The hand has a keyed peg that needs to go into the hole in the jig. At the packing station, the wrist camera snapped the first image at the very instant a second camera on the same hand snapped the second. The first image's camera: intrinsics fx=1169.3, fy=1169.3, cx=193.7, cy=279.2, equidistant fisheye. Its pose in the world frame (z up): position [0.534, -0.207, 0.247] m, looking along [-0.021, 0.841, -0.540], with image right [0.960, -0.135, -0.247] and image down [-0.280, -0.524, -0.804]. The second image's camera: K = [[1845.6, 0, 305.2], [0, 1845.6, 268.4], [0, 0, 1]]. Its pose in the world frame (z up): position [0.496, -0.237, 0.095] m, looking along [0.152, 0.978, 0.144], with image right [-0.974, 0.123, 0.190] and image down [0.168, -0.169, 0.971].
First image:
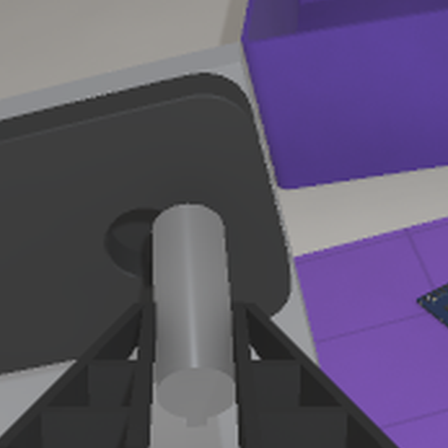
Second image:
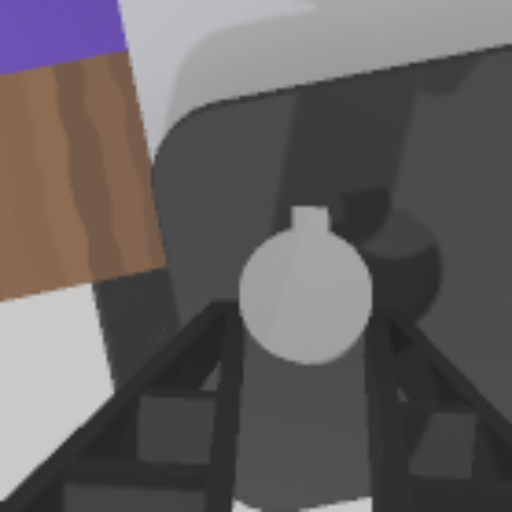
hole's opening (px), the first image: (146, 244)
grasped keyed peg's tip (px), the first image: (188, 230)
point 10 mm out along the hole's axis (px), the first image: (144, 272)
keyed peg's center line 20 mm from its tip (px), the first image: (192, 306)
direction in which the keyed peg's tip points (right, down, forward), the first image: [-0.04, -0.71, 0.70]
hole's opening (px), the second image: (379, 270)
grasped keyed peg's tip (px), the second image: (311, 309)
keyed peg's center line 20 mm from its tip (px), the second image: (308, 302)
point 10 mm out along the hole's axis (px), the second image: (383, 282)
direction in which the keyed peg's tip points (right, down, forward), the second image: [0.02, 0.06, 1.00]
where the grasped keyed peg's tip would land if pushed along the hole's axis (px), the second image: (311, 305)
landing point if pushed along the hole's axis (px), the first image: (188, 222)

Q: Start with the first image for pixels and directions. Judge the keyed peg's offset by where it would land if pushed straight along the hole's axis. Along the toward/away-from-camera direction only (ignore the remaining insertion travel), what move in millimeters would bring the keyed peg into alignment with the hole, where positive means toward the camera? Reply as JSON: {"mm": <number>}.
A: {"mm": -5}

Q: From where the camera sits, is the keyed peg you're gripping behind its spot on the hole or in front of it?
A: In front

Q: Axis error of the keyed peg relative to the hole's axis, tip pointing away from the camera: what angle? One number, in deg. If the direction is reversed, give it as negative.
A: -11

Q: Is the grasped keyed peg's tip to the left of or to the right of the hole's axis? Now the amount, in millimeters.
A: 8 mm right

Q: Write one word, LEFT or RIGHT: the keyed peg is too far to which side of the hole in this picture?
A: RIGHT

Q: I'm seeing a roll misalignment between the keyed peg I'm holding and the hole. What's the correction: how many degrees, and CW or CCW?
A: 14° CCW

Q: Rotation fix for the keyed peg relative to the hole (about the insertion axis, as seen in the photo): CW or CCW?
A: CCW
